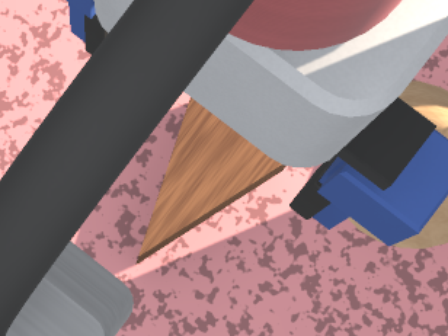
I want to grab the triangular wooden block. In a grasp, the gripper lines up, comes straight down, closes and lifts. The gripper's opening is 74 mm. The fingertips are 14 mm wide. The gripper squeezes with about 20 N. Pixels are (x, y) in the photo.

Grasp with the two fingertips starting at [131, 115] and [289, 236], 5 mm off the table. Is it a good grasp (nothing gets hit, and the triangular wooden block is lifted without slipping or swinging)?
Yes.
